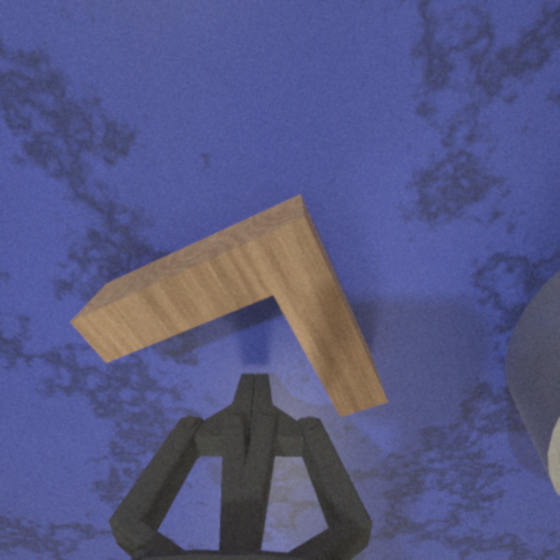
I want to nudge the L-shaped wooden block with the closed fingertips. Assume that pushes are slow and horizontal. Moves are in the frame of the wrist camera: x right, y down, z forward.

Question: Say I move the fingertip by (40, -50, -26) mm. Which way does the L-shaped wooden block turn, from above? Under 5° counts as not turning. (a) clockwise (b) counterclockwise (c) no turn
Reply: b

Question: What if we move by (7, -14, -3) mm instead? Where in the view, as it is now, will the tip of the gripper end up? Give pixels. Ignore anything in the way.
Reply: (272, 350)

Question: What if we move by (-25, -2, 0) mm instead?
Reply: (193, 378)

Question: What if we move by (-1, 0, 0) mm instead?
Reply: (253, 383)
